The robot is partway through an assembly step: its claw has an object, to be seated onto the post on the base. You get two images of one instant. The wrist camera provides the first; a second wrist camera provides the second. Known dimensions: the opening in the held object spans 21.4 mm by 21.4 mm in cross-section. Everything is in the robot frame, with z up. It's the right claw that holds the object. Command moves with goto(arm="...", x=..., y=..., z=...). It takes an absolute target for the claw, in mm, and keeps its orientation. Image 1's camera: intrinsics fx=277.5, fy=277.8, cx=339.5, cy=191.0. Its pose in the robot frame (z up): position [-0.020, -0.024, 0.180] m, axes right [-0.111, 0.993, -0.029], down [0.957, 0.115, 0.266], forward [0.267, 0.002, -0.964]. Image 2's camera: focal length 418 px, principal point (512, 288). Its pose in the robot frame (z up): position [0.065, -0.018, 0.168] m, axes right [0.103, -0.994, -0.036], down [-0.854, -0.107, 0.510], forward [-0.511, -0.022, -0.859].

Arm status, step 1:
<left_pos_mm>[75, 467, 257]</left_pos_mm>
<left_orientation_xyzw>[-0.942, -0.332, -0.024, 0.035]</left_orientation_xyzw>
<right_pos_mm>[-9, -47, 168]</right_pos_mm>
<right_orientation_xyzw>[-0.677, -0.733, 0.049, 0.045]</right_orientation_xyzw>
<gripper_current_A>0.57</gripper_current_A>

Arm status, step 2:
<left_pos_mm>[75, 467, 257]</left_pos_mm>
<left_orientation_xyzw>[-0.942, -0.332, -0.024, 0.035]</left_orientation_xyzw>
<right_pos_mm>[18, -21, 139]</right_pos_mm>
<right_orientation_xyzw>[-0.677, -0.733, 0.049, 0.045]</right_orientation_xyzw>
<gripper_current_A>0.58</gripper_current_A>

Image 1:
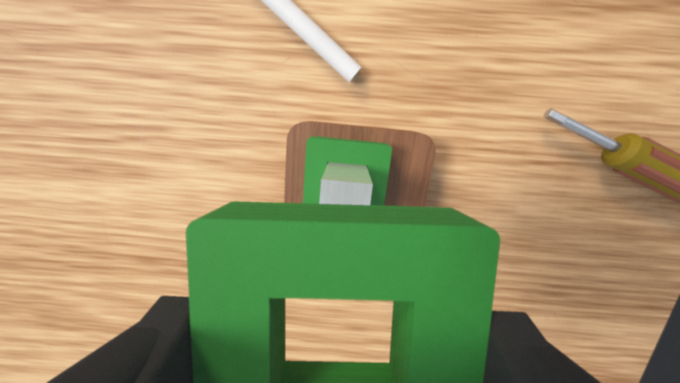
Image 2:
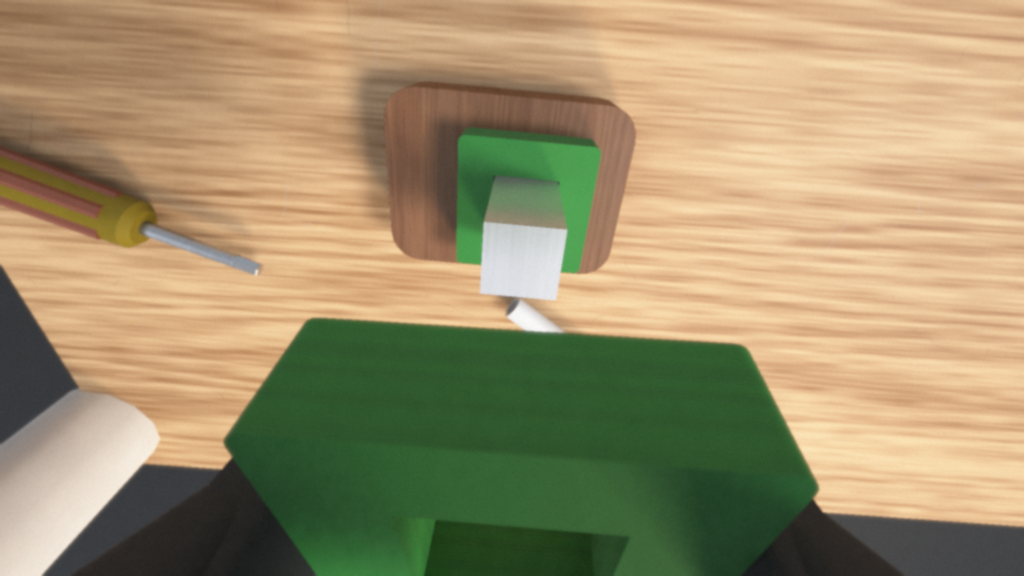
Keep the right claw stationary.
goto(arm="right", x=18, y=-21, z=139)
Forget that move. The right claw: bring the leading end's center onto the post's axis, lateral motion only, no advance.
goto(arm="right", x=15, y=-21, z=139)
